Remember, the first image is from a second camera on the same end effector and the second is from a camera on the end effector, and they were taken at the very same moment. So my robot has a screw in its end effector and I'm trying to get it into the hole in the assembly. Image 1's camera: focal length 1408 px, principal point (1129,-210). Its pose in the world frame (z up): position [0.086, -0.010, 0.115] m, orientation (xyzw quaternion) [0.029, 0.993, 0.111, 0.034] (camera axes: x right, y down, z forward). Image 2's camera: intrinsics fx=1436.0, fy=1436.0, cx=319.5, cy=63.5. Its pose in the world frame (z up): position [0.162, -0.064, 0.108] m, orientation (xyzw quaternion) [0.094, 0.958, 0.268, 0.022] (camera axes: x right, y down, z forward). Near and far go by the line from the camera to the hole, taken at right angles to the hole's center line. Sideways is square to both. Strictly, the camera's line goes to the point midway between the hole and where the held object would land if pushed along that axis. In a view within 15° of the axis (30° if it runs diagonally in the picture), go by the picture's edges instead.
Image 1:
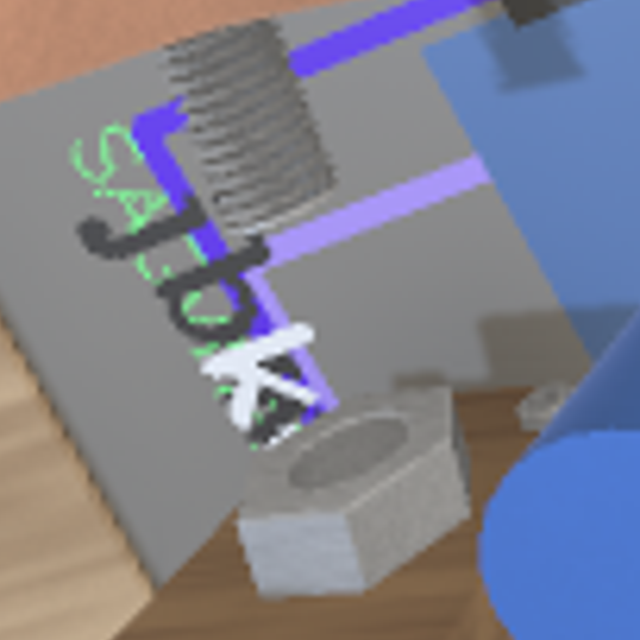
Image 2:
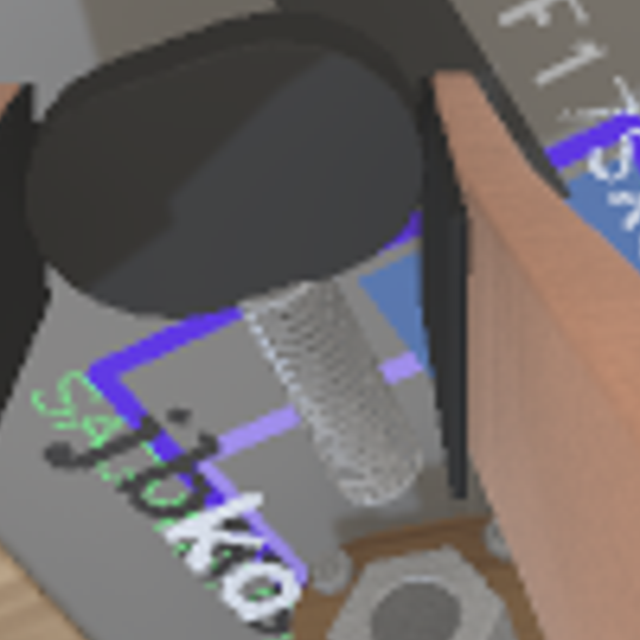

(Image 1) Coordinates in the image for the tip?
(284,207)

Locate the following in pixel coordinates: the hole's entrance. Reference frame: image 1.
(348,448)

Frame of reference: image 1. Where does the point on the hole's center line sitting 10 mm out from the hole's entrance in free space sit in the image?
(322,358)

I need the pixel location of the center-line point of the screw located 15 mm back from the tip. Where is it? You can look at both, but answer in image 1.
(226,59)

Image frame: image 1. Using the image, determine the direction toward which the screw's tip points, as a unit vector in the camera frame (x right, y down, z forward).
[0.25, 0.95, 0.18]

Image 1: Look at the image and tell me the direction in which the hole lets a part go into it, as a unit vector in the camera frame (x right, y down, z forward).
[0.14, 0.97, 0.21]

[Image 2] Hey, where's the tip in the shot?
(380,469)

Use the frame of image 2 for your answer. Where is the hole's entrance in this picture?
(414,616)

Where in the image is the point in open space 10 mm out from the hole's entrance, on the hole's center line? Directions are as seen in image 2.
(393,561)

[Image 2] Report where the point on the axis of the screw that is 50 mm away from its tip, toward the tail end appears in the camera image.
(185,97)

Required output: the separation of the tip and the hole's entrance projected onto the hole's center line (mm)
27 mm

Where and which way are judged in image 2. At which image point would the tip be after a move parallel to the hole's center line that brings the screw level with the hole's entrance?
(439,630)

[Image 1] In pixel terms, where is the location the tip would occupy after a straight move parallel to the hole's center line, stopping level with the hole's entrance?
(360,463)

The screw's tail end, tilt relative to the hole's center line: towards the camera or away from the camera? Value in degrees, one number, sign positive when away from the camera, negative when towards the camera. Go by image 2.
2

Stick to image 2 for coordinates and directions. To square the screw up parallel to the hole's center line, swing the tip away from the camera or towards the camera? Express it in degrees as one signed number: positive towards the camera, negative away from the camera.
-2

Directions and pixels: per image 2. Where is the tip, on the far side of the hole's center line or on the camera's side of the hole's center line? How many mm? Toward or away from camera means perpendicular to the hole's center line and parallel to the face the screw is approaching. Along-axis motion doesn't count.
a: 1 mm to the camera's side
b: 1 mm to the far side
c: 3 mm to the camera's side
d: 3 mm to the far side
c

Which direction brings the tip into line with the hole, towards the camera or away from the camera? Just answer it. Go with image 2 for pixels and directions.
Away
